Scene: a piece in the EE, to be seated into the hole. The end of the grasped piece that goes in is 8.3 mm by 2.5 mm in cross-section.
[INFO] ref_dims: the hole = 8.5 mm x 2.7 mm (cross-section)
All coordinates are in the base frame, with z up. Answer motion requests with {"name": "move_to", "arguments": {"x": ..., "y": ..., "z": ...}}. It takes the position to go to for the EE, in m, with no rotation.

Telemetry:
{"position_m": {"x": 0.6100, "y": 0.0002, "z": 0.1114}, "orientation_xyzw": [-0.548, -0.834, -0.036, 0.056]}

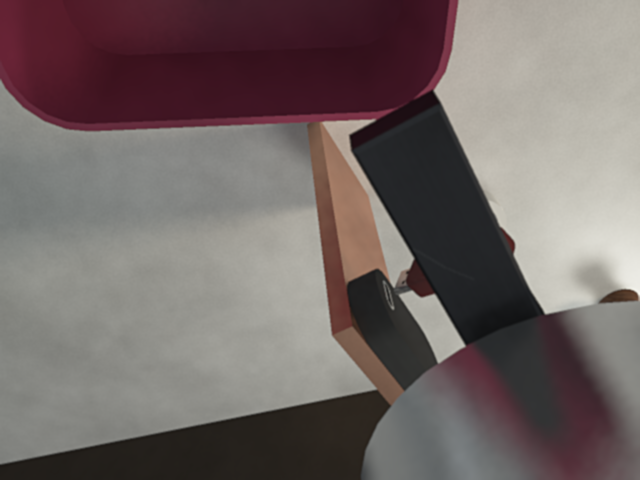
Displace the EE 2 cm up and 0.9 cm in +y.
{"name": "move_to", "arguments": {"x": 0.6100, "y": 0.0092, "z": 0.1314}}
